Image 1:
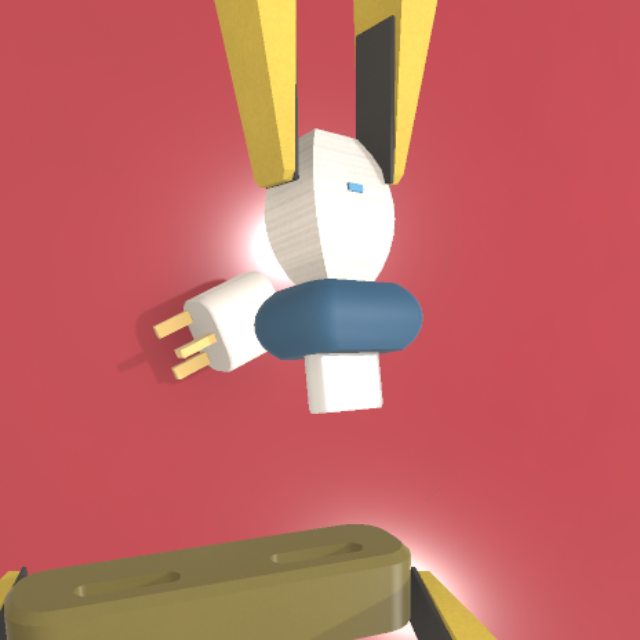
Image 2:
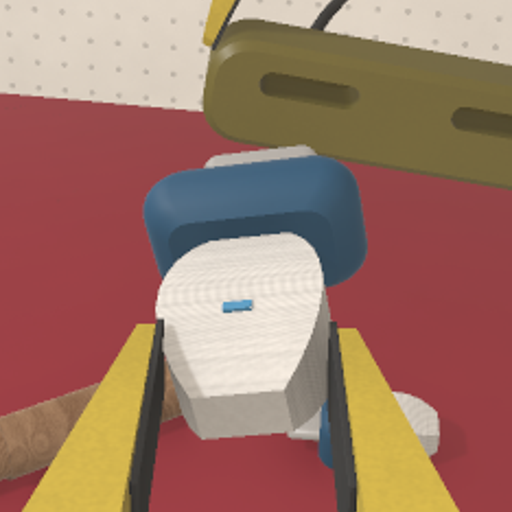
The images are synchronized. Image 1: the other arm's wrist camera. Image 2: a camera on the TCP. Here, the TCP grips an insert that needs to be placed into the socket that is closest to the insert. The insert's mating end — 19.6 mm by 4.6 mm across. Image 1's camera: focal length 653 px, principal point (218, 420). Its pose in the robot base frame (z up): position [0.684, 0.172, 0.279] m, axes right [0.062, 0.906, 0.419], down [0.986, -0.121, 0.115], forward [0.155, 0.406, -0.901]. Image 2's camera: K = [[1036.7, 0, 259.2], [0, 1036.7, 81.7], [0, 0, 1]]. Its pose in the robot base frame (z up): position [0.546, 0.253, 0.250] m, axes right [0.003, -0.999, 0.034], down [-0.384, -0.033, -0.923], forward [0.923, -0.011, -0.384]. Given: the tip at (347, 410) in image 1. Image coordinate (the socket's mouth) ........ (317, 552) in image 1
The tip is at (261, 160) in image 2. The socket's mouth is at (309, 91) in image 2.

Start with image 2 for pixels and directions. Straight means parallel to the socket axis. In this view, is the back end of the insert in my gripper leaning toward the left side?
Yes
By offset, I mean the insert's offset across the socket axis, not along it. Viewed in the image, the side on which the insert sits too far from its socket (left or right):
Left
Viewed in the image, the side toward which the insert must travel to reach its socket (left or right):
Right
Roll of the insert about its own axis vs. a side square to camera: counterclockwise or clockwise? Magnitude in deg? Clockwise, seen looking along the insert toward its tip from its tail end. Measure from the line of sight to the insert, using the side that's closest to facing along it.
counterclockwise, 13°
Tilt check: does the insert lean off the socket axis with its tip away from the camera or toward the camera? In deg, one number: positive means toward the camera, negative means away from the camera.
10
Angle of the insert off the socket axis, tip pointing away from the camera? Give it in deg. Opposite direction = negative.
-10
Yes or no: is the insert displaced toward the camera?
No
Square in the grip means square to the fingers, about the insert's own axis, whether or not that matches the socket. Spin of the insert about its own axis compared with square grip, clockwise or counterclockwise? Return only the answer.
counterclockwise
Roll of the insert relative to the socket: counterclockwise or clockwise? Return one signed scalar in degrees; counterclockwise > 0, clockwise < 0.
20
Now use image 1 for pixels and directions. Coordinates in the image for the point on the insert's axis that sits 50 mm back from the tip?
(325, 167)
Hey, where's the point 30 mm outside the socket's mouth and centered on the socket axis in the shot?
(314, 407)
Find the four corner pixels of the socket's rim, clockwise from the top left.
(267, 555), (355, 541), (367, 549), (276, 564)
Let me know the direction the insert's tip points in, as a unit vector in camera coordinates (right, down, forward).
[0.09, 1.00, 0.00]
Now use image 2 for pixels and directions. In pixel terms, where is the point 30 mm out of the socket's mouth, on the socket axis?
(317, 154)
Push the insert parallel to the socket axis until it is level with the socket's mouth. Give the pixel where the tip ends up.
(261, 101)
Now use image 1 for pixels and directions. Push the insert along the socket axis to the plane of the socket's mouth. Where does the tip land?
(348, 539)
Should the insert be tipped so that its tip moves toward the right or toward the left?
Its tip should move toward the left.
